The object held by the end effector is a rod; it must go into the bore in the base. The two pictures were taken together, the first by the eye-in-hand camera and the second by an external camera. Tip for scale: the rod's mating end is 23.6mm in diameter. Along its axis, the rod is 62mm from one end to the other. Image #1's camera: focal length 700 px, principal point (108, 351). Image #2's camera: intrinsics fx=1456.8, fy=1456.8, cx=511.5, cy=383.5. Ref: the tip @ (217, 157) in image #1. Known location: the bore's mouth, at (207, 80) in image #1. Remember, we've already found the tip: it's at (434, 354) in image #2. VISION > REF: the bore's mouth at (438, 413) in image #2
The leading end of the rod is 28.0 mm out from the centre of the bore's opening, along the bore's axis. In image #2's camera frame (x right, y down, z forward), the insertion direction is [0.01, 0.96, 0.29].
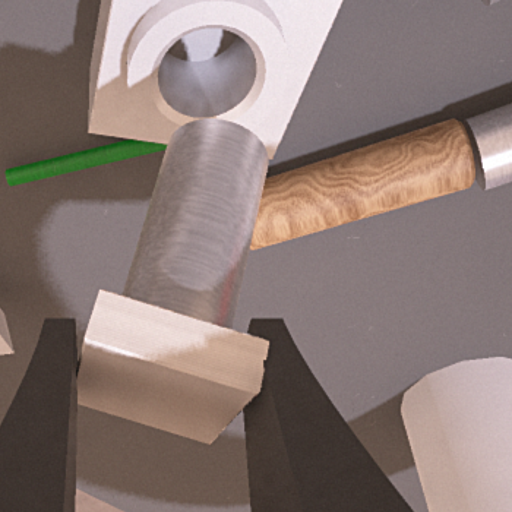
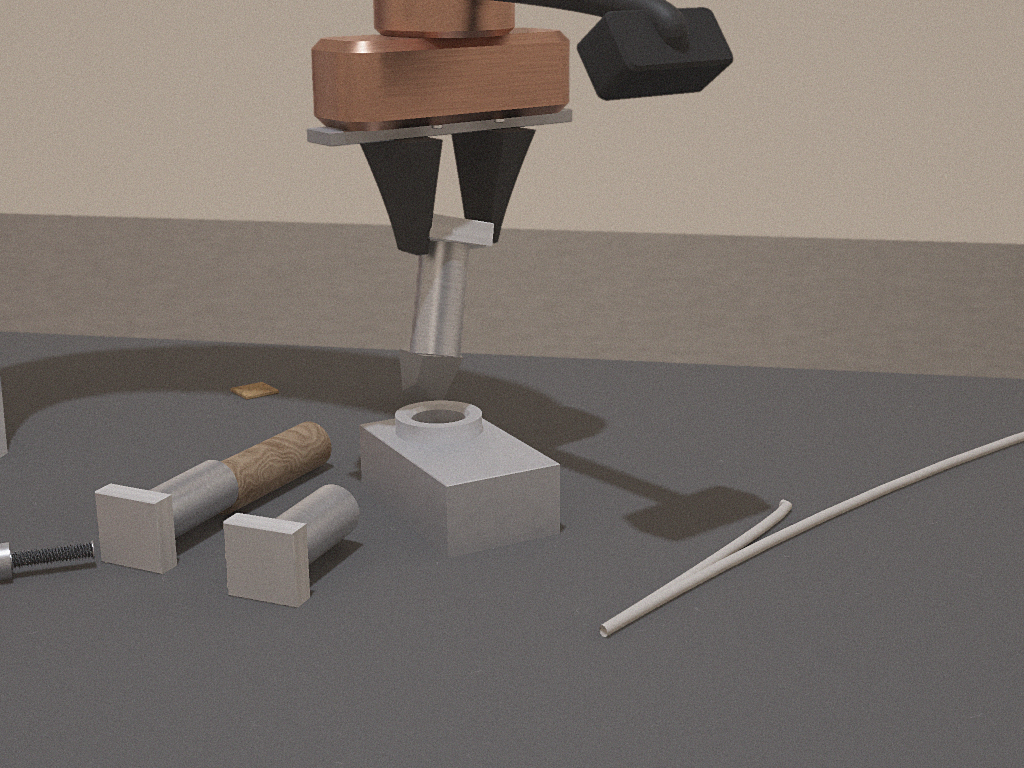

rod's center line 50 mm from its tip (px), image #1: (168, 343)
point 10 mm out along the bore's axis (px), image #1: (210, 103)
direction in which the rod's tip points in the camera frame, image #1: [0.26, -0.87, 0.42]
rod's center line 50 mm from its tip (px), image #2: (444, 246)
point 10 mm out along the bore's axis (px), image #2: (438, 393)
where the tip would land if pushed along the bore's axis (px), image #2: (436, 412)
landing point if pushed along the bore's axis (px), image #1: (206, 86)
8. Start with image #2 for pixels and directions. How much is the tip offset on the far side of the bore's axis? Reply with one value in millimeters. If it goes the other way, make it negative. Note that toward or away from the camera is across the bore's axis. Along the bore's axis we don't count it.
1
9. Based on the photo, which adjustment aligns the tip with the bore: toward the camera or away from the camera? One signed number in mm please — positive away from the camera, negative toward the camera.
-1
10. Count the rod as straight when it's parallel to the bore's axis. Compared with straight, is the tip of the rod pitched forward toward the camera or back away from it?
The tip is pitched forward toward the camera.
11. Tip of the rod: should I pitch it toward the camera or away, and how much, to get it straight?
Away, 17.1°
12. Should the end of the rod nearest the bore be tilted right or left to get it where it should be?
right
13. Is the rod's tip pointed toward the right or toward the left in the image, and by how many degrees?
Toward the left, 6.6°
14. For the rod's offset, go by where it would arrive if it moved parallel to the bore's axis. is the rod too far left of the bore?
yes
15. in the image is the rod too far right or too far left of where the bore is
too far left
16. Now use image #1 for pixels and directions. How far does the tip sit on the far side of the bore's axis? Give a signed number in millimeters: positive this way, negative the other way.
2
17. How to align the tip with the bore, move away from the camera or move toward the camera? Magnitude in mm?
toward, 2 mm
